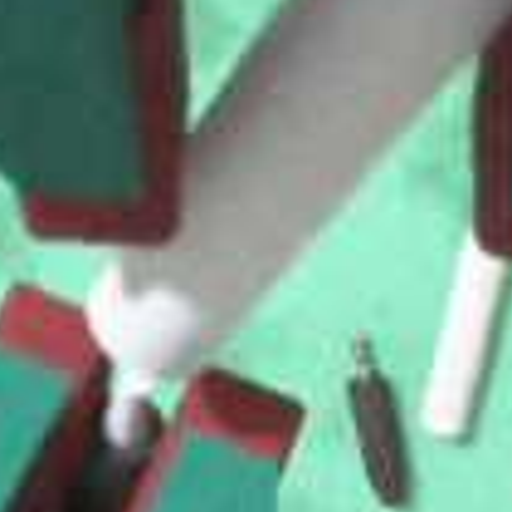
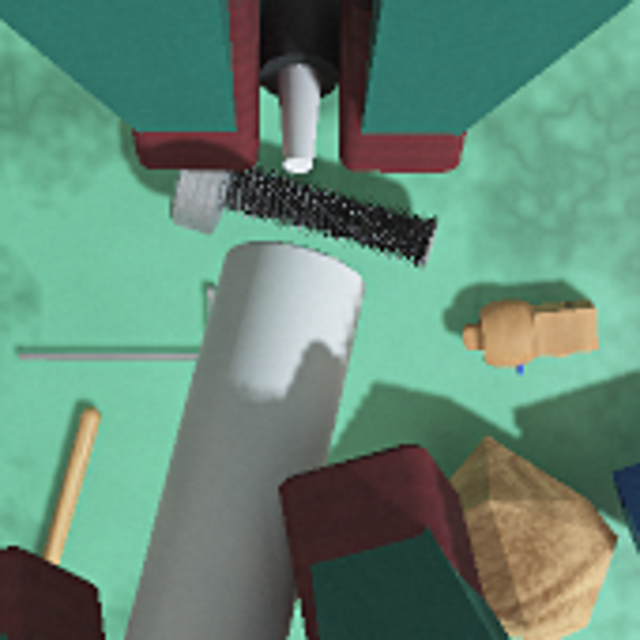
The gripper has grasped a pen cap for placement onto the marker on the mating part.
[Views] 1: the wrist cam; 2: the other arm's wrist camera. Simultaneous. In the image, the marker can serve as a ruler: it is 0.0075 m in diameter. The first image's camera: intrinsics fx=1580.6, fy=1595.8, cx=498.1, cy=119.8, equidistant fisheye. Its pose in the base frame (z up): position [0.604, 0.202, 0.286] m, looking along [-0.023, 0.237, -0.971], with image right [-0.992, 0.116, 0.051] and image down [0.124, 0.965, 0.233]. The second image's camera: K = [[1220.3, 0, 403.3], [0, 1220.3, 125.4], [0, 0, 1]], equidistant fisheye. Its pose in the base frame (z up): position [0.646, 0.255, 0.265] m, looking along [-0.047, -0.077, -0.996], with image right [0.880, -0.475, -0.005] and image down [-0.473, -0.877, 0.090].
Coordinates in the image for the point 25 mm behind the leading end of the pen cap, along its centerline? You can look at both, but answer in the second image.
[218, 586]
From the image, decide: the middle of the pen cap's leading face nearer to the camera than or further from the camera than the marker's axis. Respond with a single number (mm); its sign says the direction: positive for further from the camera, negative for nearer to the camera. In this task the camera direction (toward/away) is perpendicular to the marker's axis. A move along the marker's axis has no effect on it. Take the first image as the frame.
+1.7
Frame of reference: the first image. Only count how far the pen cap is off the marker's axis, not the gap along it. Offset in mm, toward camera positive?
-1.7 mm
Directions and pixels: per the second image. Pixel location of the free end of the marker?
[298, 165]
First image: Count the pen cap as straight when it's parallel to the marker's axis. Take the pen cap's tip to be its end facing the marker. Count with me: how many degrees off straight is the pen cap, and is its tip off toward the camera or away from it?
2 degrees, toward the camera.
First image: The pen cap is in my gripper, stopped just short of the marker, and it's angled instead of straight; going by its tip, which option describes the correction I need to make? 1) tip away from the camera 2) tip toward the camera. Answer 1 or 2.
1
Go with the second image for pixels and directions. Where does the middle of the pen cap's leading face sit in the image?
[295, 271]
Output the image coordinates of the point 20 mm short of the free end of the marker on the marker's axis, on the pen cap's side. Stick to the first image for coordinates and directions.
[160, 257]
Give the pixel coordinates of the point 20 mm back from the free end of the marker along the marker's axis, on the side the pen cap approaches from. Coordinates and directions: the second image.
[297, 401]
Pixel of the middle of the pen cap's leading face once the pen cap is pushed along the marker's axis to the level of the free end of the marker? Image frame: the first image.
[145, 365]
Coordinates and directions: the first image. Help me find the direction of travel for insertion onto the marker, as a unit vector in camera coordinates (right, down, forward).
[-0.28, 0.57, 0.77]
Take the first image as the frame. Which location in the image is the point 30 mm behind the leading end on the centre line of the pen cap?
[316, 101]
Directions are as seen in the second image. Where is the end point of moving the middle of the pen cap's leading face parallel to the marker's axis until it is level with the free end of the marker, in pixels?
[296, 177]
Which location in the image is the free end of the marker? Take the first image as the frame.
[135, 382]
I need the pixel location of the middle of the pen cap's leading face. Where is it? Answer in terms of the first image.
[156, 315]
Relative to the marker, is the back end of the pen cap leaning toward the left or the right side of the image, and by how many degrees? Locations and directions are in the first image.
Toward the right side, 13 degrees
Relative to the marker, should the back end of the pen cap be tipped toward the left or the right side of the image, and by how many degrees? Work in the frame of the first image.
Toward the left side, 13 degrees
